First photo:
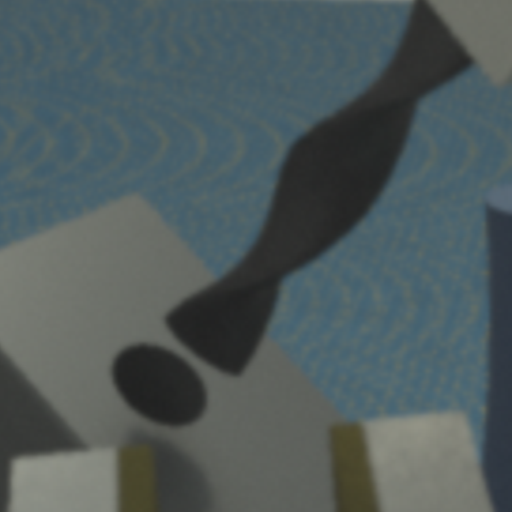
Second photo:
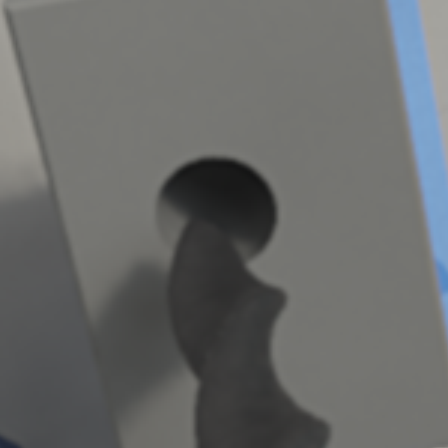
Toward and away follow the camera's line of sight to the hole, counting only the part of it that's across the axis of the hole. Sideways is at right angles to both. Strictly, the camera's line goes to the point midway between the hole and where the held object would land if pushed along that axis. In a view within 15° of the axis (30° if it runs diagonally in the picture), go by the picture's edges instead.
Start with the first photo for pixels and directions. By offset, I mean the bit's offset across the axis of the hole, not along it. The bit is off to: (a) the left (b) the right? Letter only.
b

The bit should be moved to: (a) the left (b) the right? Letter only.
a

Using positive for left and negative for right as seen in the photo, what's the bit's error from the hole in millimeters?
-1.3 mm

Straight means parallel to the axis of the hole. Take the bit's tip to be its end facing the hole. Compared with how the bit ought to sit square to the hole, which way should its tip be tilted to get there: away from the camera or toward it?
Away from the camera

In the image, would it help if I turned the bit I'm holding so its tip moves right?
Yes
